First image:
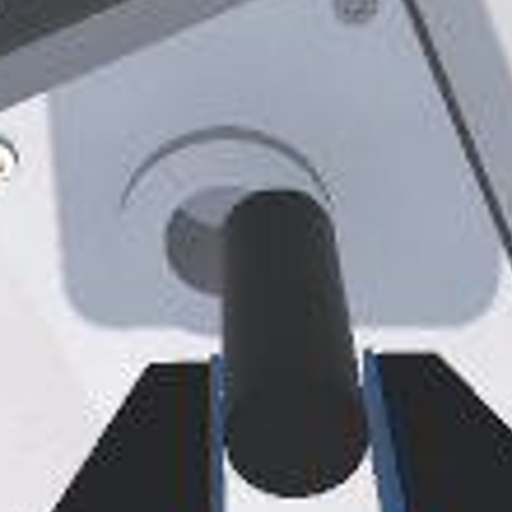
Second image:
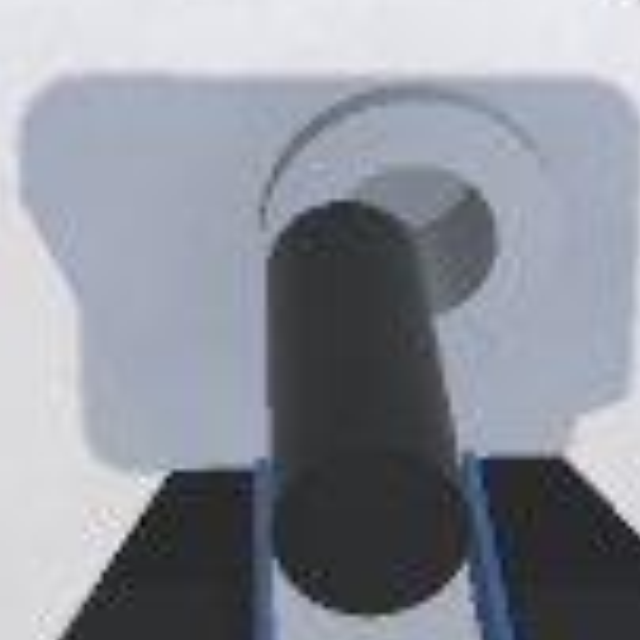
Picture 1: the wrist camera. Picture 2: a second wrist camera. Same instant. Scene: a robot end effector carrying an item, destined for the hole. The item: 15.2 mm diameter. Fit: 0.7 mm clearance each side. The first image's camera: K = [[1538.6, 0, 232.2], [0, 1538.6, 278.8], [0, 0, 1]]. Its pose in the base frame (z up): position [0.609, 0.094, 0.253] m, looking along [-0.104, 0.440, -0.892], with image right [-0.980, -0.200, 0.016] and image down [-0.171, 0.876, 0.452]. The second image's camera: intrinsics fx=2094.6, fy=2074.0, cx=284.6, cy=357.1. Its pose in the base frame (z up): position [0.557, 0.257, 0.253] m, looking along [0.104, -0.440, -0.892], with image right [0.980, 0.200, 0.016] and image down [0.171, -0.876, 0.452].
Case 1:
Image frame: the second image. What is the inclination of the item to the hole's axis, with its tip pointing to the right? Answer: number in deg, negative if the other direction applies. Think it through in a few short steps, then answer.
Tip at (344,273)
30 mm back along its center line: (359,422)
If it were straight, that would be at (359,422)
The difference has a component of 0.0 px to the left
At about 12.05 px/mm, that's 0.0 / 12.05 = 0.0 mm
Its back end leans asin(0.0 / 30) = 0° that way
Answer: 0
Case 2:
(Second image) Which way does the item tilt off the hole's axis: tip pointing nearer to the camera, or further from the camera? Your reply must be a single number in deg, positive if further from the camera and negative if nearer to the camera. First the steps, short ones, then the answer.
Tip at (344,273)
30 mm back along its center line: (359,422)
If it were straight, that would be at (359,422)
The difference has a component of 0.0 px nearer to the camera
At about 10.46 px/mm, that's 0.0 / 10.46 = 0.0 mm
Its back end leans asin(0.0 / 30) = 0° that way
Answer: 0
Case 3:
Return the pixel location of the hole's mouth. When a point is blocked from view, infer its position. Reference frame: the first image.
(226,242)
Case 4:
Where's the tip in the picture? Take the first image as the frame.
(277,240)
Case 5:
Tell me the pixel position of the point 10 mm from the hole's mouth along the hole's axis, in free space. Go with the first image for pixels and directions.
(227,276)
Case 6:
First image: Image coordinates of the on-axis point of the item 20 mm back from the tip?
(284,312)
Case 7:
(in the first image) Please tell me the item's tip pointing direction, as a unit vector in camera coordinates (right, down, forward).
[-0.02, -0.45, 0.89]
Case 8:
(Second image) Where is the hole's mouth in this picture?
(412,243)
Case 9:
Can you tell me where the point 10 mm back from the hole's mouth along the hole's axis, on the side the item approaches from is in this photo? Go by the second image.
(420,286)
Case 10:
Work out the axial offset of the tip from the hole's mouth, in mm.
3.2
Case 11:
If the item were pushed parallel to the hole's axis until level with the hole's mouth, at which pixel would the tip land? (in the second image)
(343,260)
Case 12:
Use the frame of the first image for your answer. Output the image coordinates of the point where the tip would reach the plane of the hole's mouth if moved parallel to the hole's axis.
(276,230)
